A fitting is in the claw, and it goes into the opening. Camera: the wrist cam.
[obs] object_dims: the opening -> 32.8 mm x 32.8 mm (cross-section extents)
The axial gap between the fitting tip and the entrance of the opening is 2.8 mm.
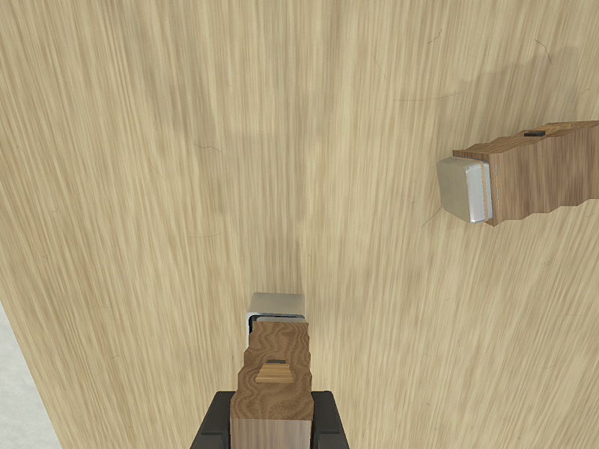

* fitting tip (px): (281, 338)
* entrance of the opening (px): (275, 337)
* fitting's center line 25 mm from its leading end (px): (278, 369)
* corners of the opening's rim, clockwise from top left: (248, 314), (302, 316), (300, 359), (249, 356)
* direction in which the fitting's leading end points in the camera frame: [-0.01, -0.24, 0.97]
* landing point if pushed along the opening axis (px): (281, 334)
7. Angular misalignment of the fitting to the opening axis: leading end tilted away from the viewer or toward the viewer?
away
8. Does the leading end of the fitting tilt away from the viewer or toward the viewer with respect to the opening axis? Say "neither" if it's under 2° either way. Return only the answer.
away
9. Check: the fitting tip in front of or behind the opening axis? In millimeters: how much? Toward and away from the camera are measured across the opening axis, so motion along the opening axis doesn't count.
2.6 mm in front
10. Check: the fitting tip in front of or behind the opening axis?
in front
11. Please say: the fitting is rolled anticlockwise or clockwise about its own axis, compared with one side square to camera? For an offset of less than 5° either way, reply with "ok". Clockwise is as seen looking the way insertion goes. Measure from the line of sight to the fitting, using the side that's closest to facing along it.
ok
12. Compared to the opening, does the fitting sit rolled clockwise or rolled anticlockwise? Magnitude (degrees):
0°
